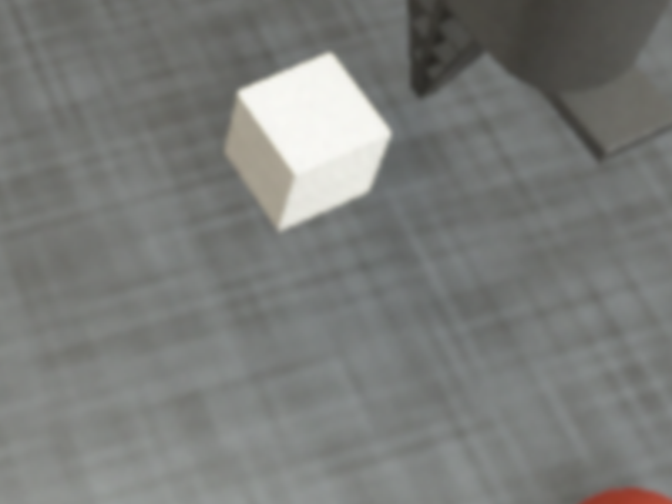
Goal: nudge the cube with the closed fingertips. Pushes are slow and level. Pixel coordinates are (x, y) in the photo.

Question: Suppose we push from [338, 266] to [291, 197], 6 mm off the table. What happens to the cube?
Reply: It slides, and turns clockwise by about 15° (seen from above).
